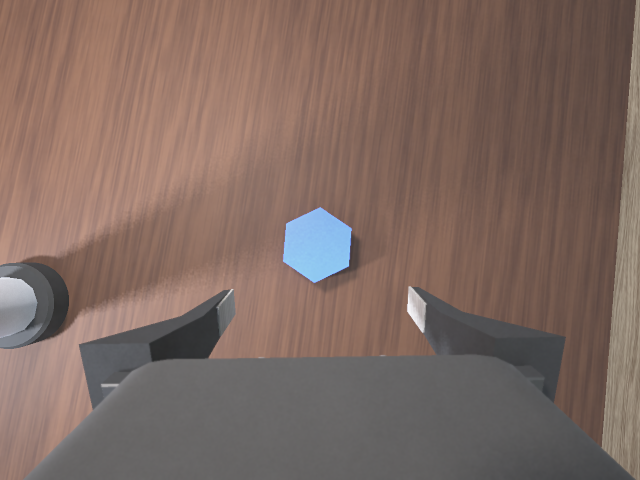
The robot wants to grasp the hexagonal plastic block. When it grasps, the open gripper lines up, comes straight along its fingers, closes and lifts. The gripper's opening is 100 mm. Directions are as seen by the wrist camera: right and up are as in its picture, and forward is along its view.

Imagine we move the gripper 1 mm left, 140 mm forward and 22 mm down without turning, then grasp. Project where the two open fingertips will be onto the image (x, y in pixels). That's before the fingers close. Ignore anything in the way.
(274, 292) and (364, 291)

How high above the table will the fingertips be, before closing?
5 mm

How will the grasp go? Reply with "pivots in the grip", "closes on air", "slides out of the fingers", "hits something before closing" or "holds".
closes on air

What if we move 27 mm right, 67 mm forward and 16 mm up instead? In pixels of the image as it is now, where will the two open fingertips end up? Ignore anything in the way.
(293, 263) and (414, 261)

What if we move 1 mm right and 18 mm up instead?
(235, 271) and (408, 268)

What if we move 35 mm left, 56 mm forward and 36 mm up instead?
(212, 239) and (339, 237)

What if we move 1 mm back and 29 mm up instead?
(234, 251) and (408, 248)
